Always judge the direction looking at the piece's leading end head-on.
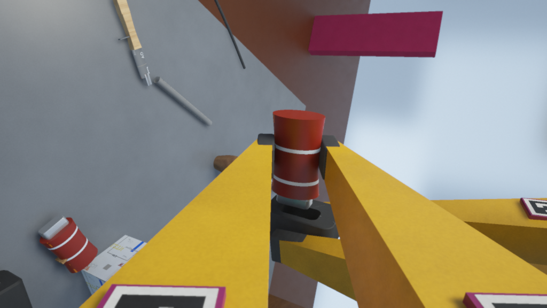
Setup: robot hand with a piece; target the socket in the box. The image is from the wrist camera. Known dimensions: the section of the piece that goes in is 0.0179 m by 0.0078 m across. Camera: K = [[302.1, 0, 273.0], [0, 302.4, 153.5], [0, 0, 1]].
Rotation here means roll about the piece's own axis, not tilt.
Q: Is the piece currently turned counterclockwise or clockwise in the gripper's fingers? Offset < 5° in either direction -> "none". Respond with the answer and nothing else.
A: counterclockwise
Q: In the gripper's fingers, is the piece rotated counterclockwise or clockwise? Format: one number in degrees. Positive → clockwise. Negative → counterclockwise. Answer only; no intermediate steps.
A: -25
